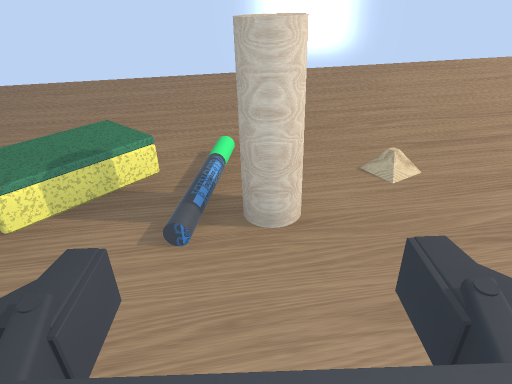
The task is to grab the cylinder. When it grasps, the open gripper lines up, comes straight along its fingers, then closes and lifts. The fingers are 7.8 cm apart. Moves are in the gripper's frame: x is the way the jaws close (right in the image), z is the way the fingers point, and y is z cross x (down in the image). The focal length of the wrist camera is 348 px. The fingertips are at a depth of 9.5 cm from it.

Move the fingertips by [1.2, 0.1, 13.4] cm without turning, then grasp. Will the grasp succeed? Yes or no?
Yes

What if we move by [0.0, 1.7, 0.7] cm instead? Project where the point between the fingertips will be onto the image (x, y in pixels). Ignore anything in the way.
[258, 294]

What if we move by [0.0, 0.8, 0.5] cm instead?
[257, 277]

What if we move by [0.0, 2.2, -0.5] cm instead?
[260, 340]
